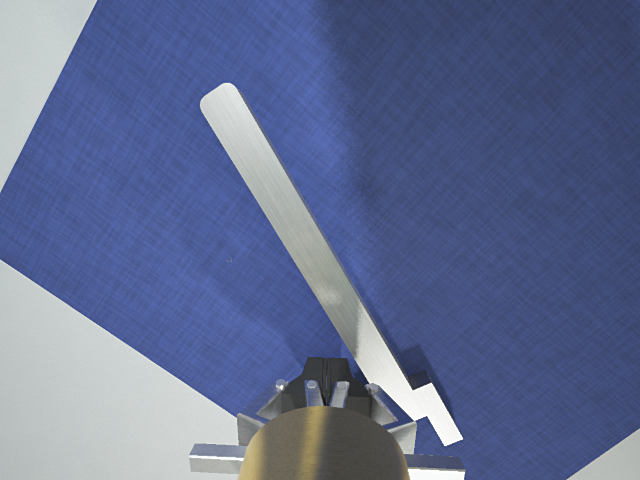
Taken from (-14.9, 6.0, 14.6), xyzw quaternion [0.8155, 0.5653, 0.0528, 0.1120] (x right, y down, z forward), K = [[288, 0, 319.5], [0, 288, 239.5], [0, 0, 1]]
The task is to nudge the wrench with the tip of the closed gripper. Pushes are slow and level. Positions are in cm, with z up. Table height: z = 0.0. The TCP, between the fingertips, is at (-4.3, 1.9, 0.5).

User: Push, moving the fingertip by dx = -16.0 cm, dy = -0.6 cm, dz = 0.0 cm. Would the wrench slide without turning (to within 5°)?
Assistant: Yes
